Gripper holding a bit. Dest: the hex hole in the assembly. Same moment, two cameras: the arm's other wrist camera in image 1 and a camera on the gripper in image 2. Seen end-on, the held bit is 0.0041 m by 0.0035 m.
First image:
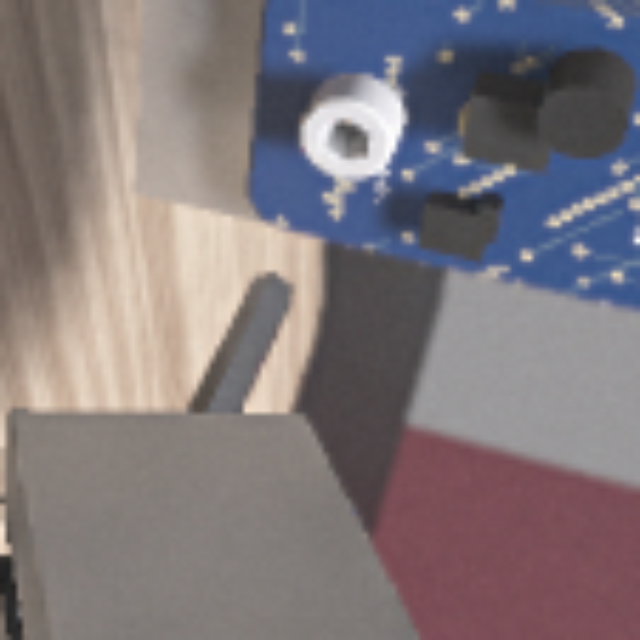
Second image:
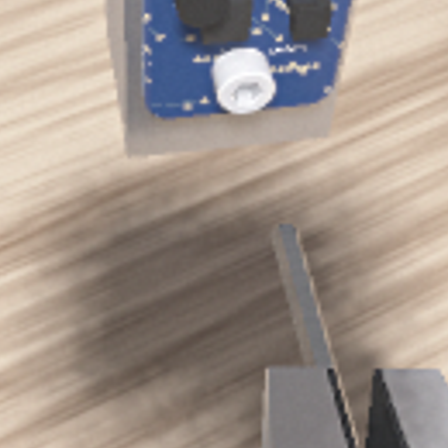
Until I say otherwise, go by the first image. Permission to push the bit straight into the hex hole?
Yes. It's lined up and straight, so guide it straight in.
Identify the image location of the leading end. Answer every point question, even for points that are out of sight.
x=273, y=288
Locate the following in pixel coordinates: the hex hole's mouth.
x=344, y=141
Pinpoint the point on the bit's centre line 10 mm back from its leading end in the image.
x=241, y=354
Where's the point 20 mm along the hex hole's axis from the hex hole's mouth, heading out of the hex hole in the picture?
x=294, y=246
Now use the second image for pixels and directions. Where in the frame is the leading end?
x=283, y=230
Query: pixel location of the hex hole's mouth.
x=247, y=94
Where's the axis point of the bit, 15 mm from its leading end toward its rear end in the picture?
x=308, y=320
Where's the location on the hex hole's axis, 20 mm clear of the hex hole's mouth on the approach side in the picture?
x=274, y=191
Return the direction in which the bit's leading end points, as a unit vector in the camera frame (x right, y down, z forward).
[-0.13, -0.76, 0.64]
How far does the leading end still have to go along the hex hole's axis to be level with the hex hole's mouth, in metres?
0.0273 m
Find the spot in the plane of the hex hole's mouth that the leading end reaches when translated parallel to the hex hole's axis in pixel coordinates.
x=245, y=94
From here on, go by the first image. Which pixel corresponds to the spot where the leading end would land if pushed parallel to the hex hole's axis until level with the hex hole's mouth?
x=345, y=139
